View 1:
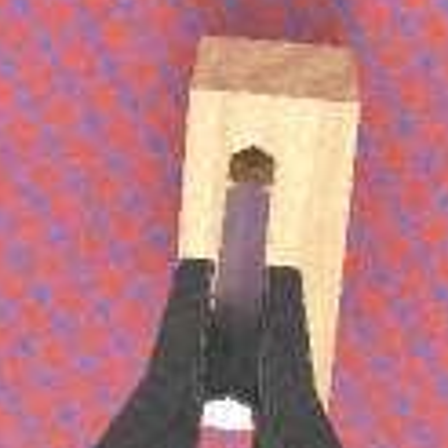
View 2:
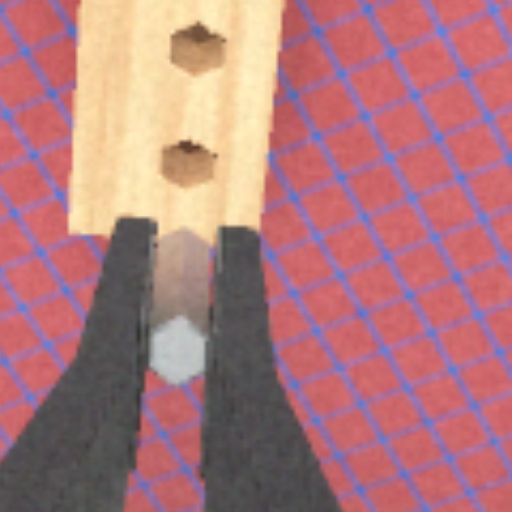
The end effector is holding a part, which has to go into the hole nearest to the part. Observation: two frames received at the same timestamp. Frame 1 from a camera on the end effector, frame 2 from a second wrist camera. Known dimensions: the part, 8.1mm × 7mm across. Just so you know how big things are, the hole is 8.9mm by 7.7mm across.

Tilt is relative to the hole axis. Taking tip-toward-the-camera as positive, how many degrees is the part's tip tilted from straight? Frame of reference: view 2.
-22 degrees

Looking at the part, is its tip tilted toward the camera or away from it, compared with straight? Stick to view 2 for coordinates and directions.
away

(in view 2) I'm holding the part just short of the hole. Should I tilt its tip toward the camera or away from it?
Toward the camera.

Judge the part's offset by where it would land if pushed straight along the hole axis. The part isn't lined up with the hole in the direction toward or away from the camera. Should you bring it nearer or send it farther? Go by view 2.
Nearer

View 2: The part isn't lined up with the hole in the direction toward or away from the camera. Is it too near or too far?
Too far
